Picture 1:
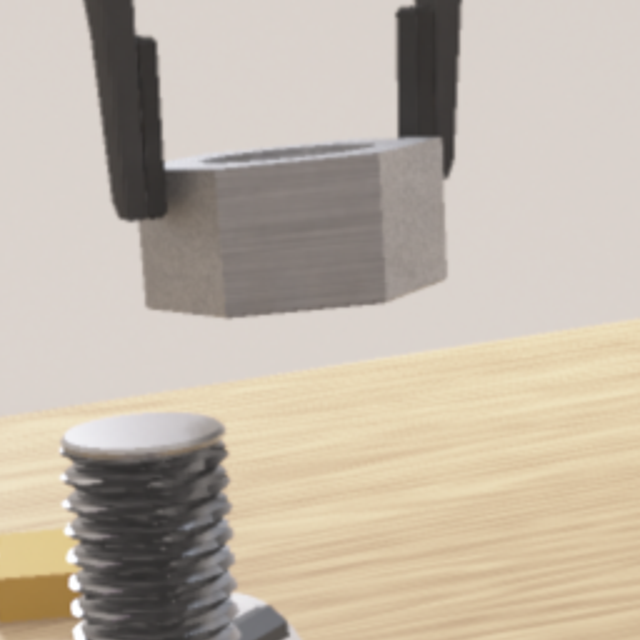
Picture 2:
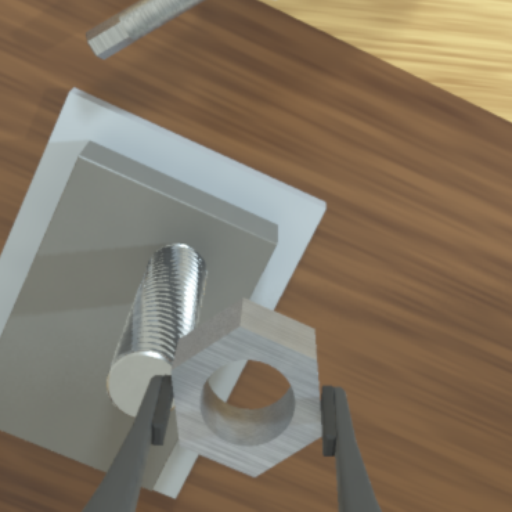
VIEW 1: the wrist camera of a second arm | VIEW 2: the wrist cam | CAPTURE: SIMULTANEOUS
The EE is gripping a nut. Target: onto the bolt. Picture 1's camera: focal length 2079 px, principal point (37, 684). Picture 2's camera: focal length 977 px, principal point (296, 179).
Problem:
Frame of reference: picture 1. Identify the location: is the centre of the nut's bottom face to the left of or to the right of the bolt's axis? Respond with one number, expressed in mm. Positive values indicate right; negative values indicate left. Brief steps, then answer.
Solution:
Leading end at (296, 295), bolt at (142, 429)
Gap along the axis ≈ 8.4 mm
Pushed straight on, it lands at (300, 379)
Its miss has a component of 160.3 px right
Scale that way ≈ 10.46 px/mm
Offset = 160.3 / 10.46 = 15.3 mm
Final answer: 15.3

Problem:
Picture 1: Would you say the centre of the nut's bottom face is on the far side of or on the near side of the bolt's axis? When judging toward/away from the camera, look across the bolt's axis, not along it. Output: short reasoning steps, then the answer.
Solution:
Picture 1: leading end at (296, 295), bolt at (142, 429)
Picture 2: leading end at (250, 369), bolt at (144, 386)
Let g be the gap along the axis, d the offset away from picture 1's camera, and s the offset to the right in picture 1
s ≈ 15.3 mm
In picture 1 it looks 11.9 mm out along the axis: 0.98 g + 0.22 d - 0.01 s = 11.9
In picture 2 it looks -8.1 mm out along the axis: 0.51 g - 0.85 d + 0.16 s = -8.1
Solving: g = 8.4 mm, d = 17.4 mm
Final answer: far side

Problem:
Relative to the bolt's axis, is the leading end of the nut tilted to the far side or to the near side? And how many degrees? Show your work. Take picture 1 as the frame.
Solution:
If it were straight, the nut would be seen about 81° from end-on
It's seen about 83° from end-on
Its tail end leans 83 - 81 = 2° to the far side, so its leading end points to the near side
Final answer: near side, 2°
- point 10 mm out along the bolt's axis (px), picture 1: (134, 322)
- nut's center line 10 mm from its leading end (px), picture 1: (289, 191)
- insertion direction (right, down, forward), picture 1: [0.09, 0.94, 0.33]
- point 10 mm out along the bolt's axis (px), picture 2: (137, 413)
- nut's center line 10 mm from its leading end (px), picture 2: (248, 394)
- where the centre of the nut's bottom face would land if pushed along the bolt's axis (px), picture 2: (251, 348)

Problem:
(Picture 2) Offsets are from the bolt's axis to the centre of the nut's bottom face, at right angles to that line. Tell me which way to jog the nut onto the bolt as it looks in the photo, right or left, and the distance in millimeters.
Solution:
Left, 19.6 millimeters

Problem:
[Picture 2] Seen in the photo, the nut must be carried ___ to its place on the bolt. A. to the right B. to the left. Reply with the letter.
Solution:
B

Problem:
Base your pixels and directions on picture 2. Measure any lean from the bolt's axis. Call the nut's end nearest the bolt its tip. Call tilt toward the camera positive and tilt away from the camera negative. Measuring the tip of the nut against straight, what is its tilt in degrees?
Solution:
-2°

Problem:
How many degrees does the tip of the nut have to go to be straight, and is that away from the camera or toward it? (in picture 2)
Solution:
2°, toward the camera
